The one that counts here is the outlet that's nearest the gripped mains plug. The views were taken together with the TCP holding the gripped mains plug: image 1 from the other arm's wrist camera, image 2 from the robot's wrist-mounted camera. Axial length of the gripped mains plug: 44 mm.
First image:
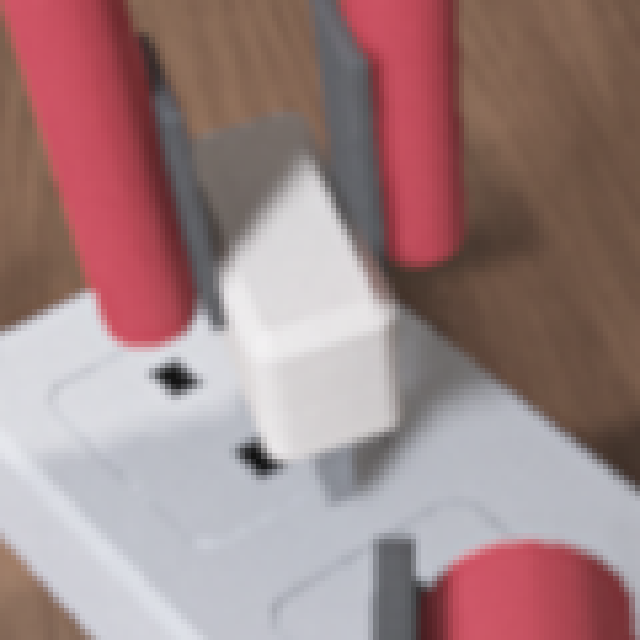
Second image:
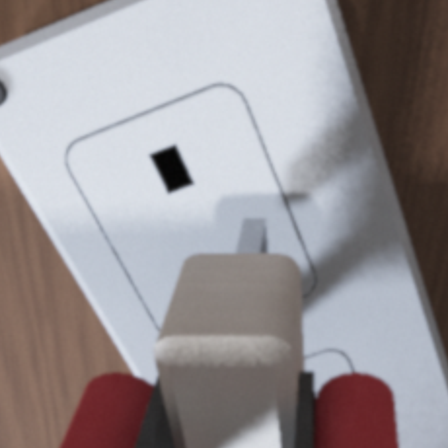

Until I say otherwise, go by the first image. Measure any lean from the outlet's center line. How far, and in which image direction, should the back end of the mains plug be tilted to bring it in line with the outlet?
3° to the right
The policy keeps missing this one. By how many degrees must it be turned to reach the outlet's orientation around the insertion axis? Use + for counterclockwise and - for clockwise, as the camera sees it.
19°
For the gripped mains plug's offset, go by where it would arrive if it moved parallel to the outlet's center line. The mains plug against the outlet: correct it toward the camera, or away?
away
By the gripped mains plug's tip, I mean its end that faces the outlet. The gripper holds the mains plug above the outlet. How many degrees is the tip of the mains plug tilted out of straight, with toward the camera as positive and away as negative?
-11°
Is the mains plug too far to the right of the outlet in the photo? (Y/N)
Y
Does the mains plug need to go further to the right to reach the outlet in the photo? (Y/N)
N
